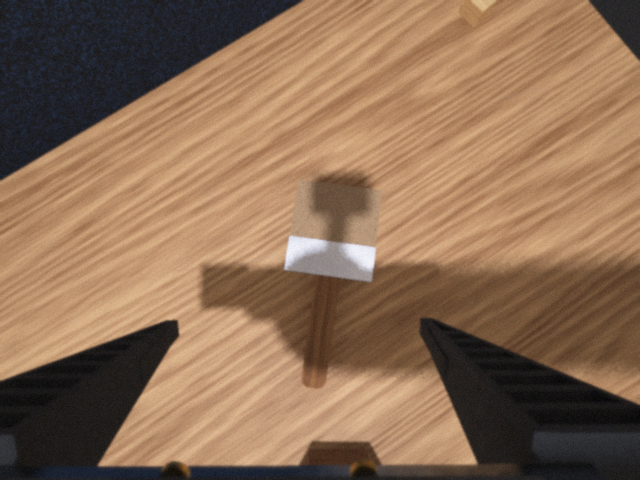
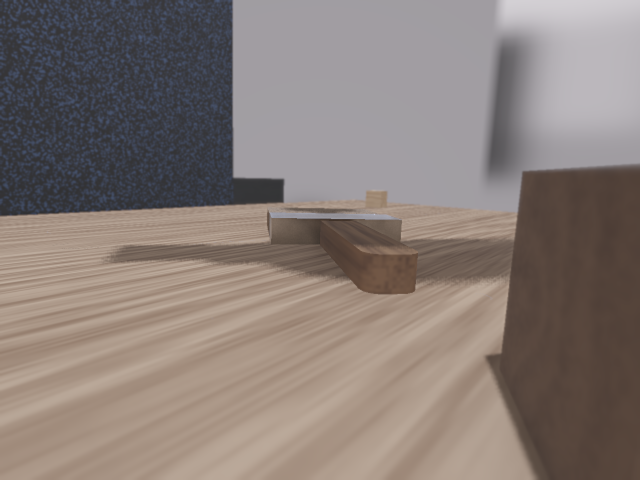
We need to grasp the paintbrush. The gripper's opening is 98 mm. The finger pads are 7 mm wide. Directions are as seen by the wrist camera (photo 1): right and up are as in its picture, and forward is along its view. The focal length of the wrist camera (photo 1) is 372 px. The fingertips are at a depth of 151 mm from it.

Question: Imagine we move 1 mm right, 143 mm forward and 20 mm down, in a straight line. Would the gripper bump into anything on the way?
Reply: Yes.
